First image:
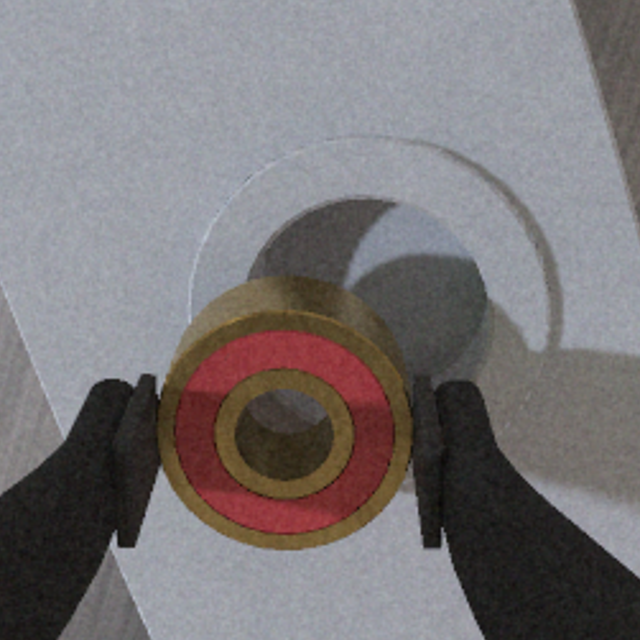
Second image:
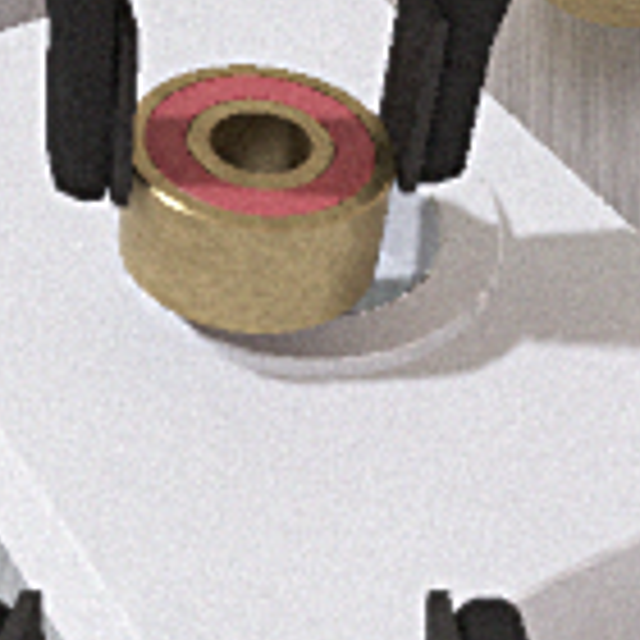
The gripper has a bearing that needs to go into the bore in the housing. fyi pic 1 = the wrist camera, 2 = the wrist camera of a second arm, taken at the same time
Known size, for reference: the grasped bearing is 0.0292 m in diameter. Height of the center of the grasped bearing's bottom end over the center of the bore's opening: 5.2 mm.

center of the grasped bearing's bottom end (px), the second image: x=248, y=245
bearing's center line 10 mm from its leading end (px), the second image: x=257, y=172
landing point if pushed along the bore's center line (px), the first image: x=293, y=376

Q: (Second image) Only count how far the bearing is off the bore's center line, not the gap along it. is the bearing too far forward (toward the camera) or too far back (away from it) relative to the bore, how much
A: too far forward, 9.6 mm

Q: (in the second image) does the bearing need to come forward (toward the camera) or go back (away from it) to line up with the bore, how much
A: back, 9.6 mm
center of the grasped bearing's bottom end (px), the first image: x=288, y=391
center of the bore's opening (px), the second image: x=312, y=225
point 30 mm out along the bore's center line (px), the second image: x=320, y=6

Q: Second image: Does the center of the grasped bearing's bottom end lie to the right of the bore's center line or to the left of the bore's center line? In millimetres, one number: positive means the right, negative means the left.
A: -7.2

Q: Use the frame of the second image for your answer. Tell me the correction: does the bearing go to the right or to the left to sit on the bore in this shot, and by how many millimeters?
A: To the right, 7.2 millimeters
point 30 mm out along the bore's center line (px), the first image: x=345, y=412
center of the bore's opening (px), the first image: x=367, y=319
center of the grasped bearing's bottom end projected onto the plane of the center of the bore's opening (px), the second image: x=248, y=279
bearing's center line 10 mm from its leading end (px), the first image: x=285, y=422
